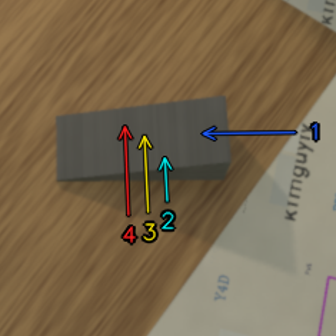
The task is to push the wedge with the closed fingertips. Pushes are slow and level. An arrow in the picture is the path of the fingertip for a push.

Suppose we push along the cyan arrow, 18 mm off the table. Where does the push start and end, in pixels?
From (167, 201) to (164, 158)

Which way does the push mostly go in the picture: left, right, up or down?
up

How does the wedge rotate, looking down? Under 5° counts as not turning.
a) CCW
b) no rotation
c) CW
b
